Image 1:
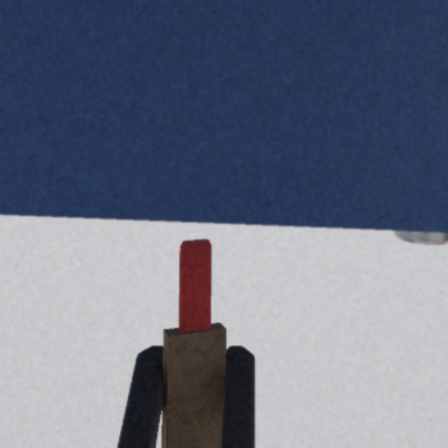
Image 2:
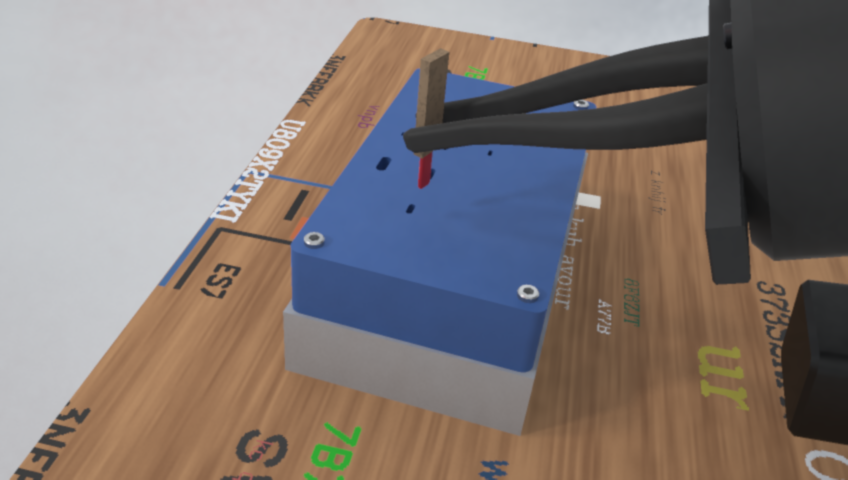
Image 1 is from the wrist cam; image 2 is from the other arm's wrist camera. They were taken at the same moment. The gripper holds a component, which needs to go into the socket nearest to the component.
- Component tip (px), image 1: (195, 240)
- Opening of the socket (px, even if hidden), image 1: (190, 163)
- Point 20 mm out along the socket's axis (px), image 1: (183, 309)
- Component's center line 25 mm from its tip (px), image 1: (193, 436)
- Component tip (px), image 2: (423, 185)
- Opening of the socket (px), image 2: (410, 208)
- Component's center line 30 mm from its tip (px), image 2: (432, 88)
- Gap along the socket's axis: 9.9 mm
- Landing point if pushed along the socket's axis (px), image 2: (420, 214)
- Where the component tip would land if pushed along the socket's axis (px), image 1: (199, 167)
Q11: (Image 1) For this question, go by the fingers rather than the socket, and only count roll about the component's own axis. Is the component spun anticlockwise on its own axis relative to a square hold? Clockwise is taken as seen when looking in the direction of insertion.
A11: No
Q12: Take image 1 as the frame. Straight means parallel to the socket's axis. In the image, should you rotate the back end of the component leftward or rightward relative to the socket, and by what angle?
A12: Leftward, 2°
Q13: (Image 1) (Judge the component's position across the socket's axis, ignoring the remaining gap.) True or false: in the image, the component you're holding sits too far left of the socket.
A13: False
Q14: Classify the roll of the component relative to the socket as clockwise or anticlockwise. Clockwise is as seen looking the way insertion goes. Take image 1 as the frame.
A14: Clockwise
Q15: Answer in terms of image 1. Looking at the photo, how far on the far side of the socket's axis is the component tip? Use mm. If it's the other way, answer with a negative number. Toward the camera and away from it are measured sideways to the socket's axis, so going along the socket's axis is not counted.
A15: -3.6
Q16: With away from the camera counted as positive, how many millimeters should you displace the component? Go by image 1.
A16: 3.6 mm
